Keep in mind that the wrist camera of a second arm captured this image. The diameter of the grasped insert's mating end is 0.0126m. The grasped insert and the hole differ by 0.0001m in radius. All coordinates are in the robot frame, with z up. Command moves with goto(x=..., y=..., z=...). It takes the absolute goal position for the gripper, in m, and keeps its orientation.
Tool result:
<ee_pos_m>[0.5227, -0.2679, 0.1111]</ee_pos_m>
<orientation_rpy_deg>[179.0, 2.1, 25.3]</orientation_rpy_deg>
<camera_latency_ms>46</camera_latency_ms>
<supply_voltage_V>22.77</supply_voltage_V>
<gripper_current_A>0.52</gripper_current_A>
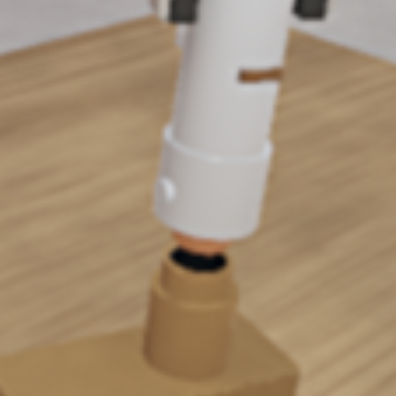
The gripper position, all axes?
[0.5227, -0.2679, 0.1111]
